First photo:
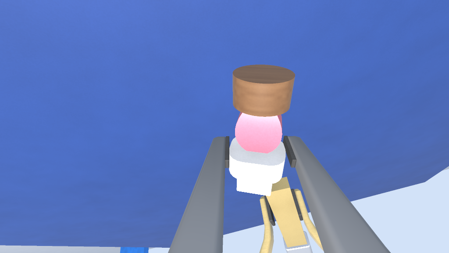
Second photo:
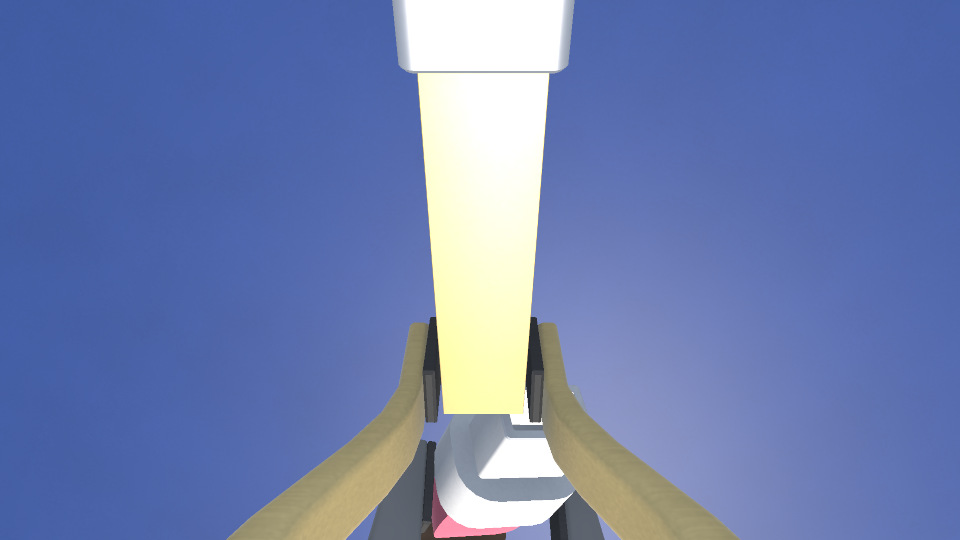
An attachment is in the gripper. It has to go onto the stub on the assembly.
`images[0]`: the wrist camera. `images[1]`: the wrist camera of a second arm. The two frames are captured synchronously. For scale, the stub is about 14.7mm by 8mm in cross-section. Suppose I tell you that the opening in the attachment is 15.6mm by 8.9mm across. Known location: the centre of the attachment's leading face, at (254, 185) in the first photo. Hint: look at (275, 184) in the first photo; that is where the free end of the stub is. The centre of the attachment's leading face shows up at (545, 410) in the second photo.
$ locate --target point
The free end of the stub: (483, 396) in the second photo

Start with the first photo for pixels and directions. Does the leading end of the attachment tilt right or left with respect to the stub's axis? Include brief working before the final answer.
Leading end at (254, 185)
50 mm back along its center line: (260, 111)
If it were straight, that would be at (224, 117)
The difference has a component of 35.8 px right
At about 2.18 px/mm, that's 35.8 / 2.18 = 16.4 mm
Its back end leans asin(16.4 / 50) = 19° that way, so its leading end points left
Answer: left
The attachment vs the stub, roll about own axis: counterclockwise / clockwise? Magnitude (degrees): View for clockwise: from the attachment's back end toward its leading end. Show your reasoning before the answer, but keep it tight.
Across its leading end, its midline runs from (238, 182) to (271, 187)
Matched to the stub, that would run from (238, 185) to (270, 185)
So it's rolled about 11° clockwise
Answer: 11° clockwise
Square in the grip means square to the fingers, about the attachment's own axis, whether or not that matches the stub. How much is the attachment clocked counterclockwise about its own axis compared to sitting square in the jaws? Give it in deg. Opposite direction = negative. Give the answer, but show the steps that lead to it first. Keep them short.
Across its leading end, its midline runs from (238, 182) to (271, 187)
Square in the fingers, that would run from (238, 185) to (270, 185)
So it's rolled about 11° clockwise
Answer: -11
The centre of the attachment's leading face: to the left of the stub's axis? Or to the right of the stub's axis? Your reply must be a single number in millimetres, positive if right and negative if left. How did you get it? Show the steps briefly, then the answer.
Leading end at (254, 185), stub at (275, 184)
Gap along the axis ≈ 4.3 mm
Pushed straight on, it lands at (256, 189)
Its miss has a component of 19.9 px left
Scale that way ≈ 1.68 px/mm
Offset = 19.9 / 1.68 = 11.8 mm
Answer: -11.8
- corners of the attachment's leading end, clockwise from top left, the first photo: (239, 174), (271, 179), (270, 196), (236, 191)
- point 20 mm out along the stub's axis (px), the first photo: (267, 161)
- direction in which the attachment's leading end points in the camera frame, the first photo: [0.01, 0.83, 0.55]
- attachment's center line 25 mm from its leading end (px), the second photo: (500, 471)
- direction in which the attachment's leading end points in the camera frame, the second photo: [0.33, -0.68, -0.65]
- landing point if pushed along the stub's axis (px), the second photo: (546, 396)
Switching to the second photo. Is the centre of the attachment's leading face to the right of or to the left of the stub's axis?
right
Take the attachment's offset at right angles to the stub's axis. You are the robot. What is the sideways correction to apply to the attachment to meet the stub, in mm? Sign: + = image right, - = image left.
-12.0 mm
